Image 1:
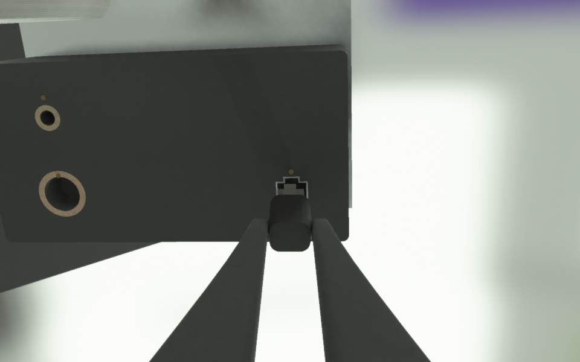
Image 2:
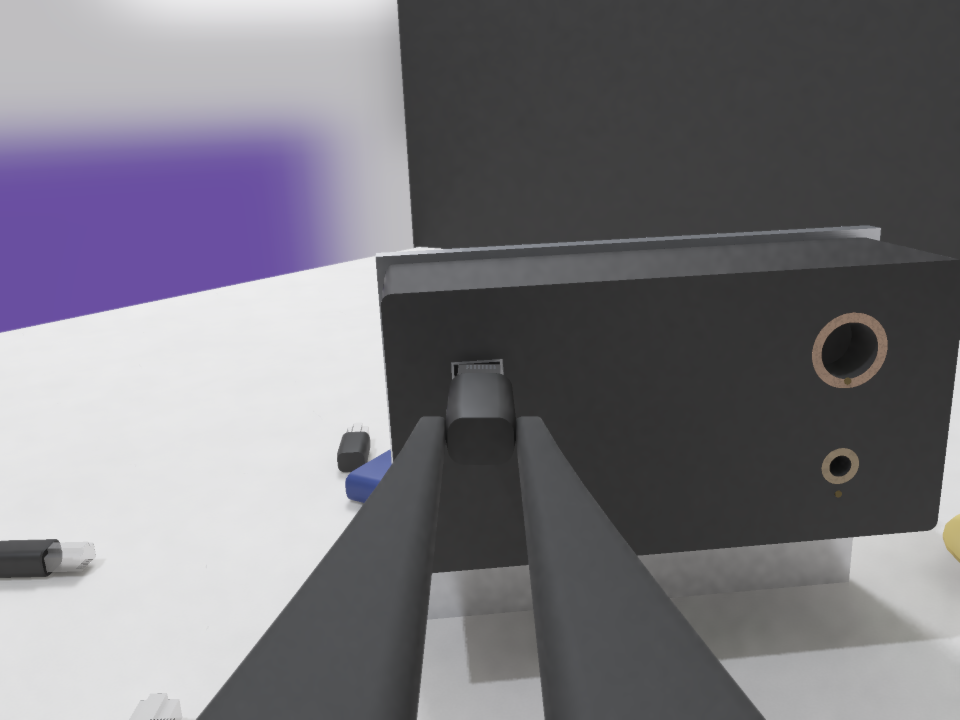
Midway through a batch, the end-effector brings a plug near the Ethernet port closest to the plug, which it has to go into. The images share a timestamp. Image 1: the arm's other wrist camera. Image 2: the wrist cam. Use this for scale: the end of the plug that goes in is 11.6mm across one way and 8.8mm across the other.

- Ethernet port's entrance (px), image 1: (292, 191)
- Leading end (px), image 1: (290, 196)
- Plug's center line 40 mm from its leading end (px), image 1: (290, 233)
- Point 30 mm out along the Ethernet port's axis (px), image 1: (285, 217)
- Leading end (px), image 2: (480, 376)
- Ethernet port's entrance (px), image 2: (477, 376)
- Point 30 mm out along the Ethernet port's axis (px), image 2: (488, 414)
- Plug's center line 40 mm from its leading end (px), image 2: (480, 434)
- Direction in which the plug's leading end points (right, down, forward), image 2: [0.00, -0.29, 0.96]
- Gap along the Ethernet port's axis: 3.7 mm
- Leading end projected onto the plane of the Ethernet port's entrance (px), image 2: (479, 372)
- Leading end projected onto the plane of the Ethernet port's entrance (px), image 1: (290, 193)

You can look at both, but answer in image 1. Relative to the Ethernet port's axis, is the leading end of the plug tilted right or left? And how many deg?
Left, 5°

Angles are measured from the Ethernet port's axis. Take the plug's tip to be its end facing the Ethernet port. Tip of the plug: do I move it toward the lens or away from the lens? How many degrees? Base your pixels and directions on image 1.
Toward the lens, 2°

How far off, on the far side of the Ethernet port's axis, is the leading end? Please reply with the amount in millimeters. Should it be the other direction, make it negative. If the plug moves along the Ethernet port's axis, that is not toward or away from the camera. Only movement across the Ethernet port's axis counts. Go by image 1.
1.2

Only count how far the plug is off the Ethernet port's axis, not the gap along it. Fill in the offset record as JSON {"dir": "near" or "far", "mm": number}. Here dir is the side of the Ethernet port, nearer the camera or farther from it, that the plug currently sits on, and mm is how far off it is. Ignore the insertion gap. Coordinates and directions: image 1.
{"dir": "far", "mm": 1.2}

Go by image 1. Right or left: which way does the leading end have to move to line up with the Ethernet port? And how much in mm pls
Right, 0.3 mm

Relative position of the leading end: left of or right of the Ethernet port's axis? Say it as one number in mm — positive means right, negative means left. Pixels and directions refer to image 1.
-0.3
